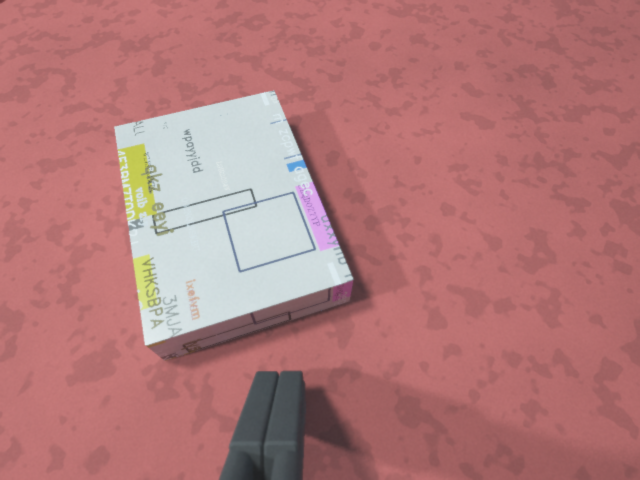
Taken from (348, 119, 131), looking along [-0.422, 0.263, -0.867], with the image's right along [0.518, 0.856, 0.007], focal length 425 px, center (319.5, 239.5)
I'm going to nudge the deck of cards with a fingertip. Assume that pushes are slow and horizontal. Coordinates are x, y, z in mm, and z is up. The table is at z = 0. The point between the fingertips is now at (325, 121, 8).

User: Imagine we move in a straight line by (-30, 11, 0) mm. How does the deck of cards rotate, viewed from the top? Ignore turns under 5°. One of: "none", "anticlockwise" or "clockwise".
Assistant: none
